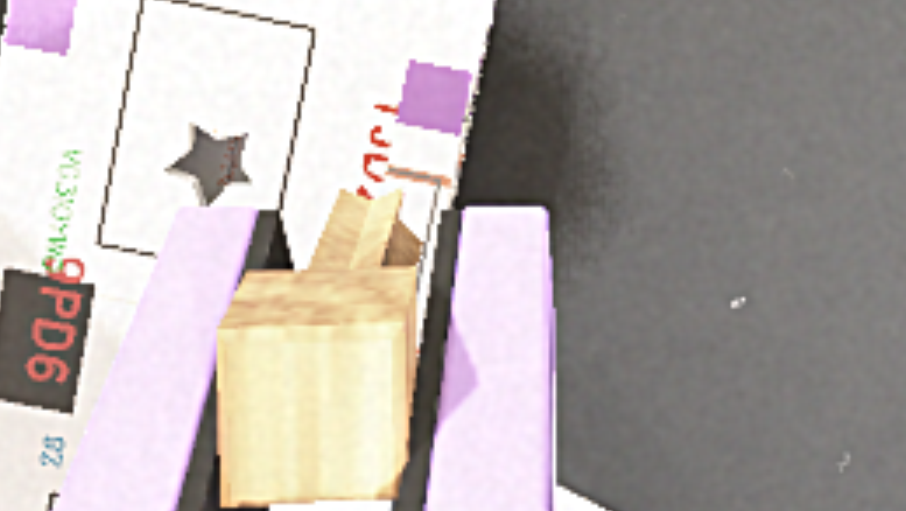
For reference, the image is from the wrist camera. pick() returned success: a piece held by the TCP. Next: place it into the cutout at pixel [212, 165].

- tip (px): (372, 228)
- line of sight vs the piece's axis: 20.6 degrees
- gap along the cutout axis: 11.8 mm
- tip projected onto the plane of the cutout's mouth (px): (389, 192)
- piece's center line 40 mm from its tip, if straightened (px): (287, 405)
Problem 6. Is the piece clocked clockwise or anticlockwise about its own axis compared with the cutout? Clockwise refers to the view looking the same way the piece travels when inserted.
anticlockwise
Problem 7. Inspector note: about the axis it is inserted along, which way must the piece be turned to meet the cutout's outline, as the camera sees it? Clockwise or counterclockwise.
clockwise
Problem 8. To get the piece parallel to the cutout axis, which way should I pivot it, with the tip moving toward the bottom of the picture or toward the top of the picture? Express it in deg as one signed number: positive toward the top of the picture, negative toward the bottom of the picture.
1.1
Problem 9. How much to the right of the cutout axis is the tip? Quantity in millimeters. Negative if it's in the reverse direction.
21.3
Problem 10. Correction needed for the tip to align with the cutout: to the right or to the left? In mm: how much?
left, 21.3 mm
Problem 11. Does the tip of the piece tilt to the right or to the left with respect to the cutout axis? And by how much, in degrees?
left, 3.7 degrees
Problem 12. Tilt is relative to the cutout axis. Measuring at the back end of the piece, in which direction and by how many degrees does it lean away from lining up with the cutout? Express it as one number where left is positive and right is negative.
-3.7°
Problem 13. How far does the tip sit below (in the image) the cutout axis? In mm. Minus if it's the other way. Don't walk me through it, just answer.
3.4
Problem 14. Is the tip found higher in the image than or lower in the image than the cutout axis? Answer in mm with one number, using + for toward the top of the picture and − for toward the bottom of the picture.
-3.4
